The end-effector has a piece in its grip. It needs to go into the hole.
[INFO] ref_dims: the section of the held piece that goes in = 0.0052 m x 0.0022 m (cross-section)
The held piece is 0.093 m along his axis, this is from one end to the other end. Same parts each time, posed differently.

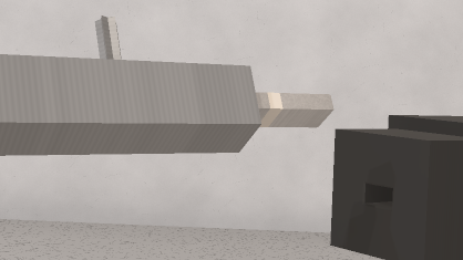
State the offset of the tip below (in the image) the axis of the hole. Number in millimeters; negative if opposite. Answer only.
-11
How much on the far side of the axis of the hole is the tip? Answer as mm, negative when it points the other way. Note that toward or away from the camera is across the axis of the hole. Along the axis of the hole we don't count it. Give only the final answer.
-1
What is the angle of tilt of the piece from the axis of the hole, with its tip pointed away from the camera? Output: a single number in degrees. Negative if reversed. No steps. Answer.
-11
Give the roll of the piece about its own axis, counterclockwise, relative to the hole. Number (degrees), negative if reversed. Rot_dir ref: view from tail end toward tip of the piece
30
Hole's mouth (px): (377, 196)
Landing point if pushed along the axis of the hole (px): (380, 112)

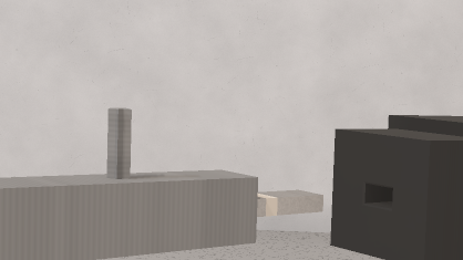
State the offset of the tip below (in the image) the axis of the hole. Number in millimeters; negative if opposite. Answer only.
0
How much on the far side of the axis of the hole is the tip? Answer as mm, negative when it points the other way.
0
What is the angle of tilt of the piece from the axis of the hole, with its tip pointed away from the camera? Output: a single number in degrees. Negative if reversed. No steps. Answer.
0
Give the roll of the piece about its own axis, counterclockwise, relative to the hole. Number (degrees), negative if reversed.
0
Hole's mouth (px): (377, 196)
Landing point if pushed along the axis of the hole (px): (377, 196)

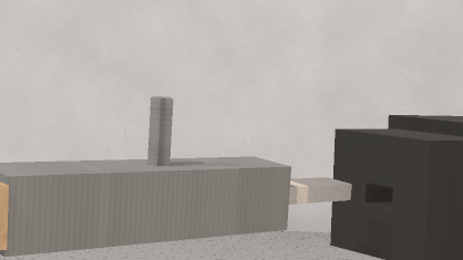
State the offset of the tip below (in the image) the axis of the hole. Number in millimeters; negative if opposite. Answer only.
-1
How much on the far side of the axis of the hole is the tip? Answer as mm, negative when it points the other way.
0
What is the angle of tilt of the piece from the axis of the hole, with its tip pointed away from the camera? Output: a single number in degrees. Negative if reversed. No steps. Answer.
0
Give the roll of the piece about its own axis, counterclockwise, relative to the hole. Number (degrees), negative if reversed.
-3
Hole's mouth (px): (377, 196)
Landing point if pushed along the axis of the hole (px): (378, 186)

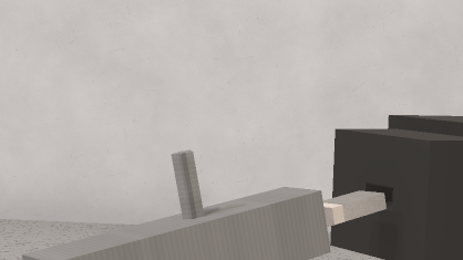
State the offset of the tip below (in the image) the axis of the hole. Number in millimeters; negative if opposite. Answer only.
0
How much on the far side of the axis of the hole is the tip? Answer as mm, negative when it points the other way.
-3
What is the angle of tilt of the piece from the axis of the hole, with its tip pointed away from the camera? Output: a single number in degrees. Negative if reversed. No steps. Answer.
-3
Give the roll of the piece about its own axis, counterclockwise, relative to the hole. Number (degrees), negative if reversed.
4
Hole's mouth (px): (377, 196)
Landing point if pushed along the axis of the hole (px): (390, 198)

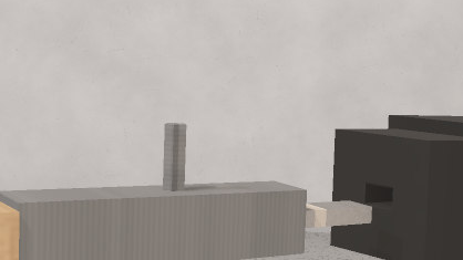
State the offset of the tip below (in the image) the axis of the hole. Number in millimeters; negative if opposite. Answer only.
2
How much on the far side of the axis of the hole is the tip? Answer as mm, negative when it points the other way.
-2
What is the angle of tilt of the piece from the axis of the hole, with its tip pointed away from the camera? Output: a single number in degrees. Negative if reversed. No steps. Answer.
-5
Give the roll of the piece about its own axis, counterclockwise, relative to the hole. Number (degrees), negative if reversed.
-1
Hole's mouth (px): (377, 196)
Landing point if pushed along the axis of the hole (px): (388, 209)

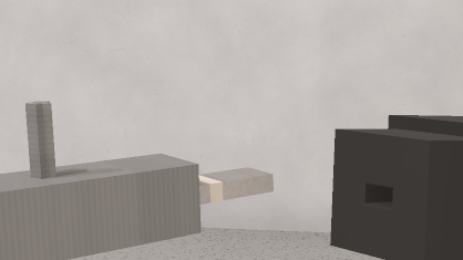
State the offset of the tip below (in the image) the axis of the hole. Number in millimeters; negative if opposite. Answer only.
-3
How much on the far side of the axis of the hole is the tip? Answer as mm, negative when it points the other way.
-1
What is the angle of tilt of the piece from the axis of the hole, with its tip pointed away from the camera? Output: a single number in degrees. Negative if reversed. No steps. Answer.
0
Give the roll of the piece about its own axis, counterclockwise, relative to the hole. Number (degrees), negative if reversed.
-3
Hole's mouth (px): (377, 196)
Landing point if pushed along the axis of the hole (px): (380, 173)

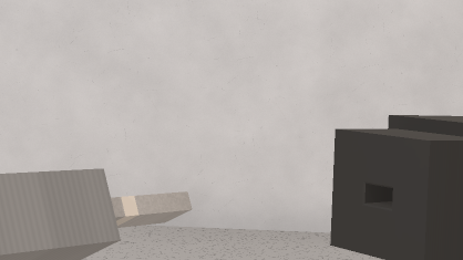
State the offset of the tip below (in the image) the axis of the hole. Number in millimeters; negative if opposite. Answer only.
0
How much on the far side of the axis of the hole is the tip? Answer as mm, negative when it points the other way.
1
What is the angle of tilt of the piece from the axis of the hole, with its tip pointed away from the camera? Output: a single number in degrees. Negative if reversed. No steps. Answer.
8
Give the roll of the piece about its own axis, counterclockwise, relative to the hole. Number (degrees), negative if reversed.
24
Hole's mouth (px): (377, 196)
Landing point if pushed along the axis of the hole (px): (370, 194)

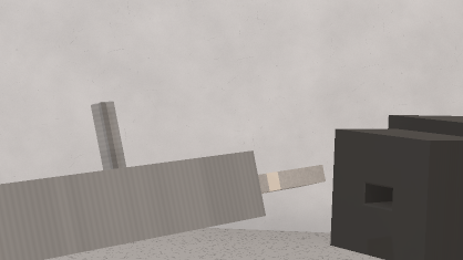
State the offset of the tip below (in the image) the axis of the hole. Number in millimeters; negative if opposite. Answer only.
-3
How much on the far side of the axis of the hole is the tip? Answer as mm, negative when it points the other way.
0
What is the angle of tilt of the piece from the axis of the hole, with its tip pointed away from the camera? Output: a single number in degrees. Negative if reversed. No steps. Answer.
1
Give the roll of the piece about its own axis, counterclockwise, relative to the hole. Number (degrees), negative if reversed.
14
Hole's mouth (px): (377, 196)
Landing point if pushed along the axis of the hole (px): (378, 172)
